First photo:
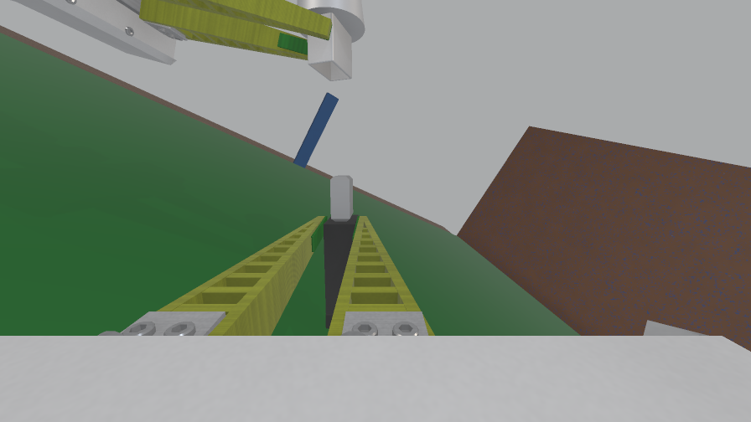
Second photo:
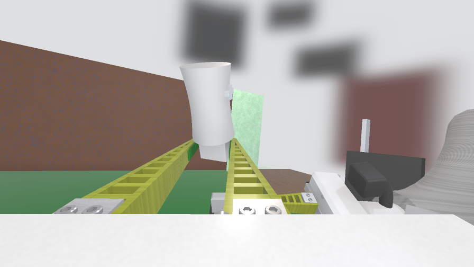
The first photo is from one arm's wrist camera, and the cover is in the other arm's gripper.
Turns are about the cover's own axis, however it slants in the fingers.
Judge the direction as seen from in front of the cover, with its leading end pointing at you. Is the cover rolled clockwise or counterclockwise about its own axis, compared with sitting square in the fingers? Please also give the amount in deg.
18° counterclockwise
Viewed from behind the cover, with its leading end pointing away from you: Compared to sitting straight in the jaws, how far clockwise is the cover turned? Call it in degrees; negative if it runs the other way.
18
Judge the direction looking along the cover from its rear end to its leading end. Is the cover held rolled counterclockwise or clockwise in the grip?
clockwise
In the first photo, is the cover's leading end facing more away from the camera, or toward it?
toward
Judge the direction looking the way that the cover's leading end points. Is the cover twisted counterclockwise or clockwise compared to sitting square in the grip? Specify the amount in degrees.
18° clockwise
